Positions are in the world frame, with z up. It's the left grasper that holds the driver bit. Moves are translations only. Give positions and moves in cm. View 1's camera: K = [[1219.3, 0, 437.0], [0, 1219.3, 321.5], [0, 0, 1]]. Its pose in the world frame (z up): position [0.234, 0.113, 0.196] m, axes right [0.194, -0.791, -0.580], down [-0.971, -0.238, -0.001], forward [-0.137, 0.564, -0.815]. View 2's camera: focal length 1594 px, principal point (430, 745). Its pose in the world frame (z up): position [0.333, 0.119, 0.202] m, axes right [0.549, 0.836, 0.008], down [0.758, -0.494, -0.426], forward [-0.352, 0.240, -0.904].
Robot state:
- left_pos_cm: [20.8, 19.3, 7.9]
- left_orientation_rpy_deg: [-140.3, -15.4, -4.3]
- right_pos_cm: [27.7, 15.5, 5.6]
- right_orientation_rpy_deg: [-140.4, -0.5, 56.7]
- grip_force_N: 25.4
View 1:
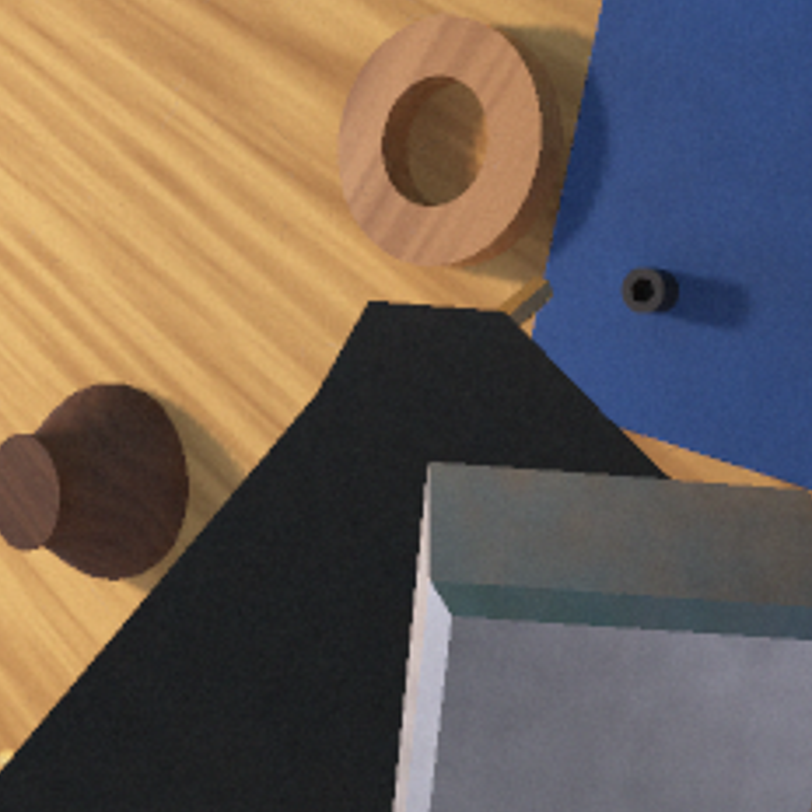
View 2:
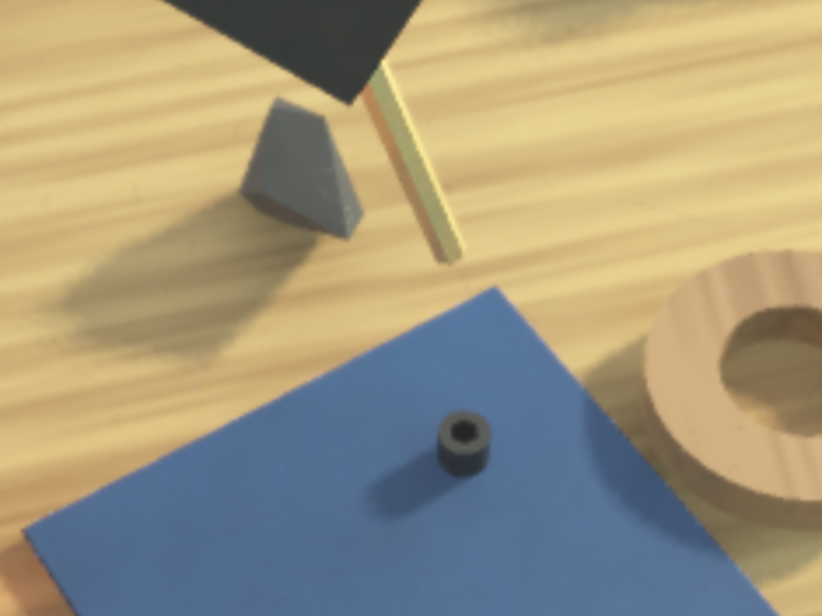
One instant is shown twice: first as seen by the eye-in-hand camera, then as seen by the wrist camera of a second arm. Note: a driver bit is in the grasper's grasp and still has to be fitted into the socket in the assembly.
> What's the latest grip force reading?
25.4 N

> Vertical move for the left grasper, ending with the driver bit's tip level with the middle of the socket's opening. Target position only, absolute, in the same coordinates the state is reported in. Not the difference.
[20.8, 19.3, 4.0]

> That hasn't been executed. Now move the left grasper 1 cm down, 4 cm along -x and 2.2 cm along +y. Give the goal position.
[16.8, 21.5, 6.9]
